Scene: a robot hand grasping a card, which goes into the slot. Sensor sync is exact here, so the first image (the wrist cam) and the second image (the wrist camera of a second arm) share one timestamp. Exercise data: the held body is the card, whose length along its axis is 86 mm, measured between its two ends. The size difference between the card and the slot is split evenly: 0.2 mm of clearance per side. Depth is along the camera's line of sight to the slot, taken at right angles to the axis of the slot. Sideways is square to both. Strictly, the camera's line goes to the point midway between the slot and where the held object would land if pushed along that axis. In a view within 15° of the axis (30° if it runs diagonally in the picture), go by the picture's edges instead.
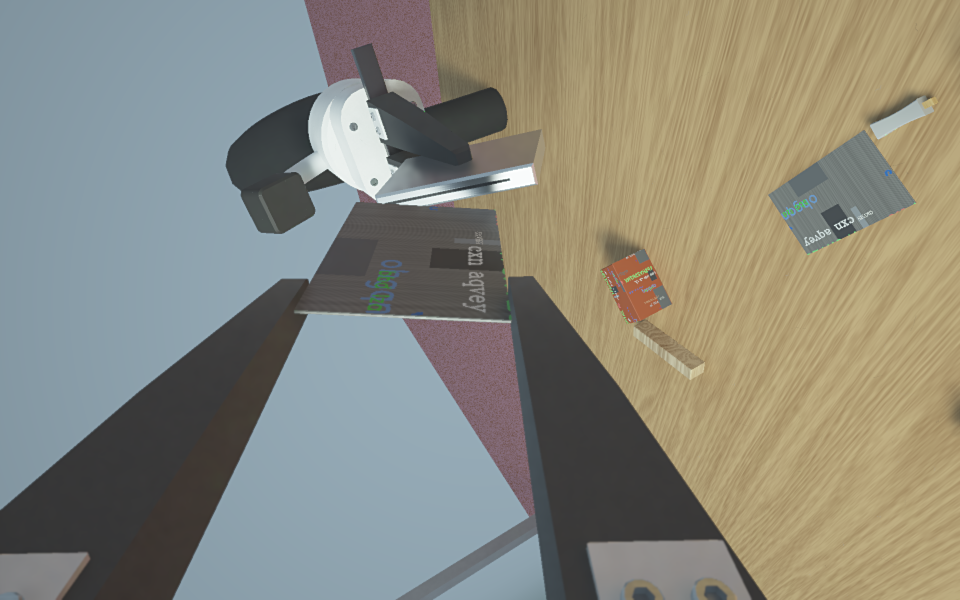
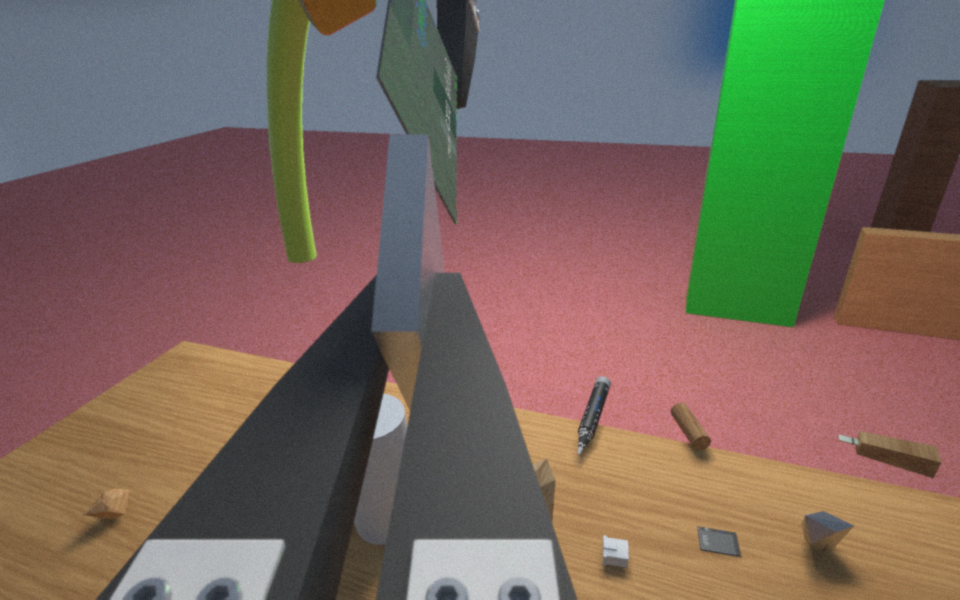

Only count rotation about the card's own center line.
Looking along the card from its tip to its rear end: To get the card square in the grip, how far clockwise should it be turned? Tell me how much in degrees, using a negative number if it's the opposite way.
4

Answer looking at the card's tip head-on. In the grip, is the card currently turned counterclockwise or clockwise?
counterclockwise
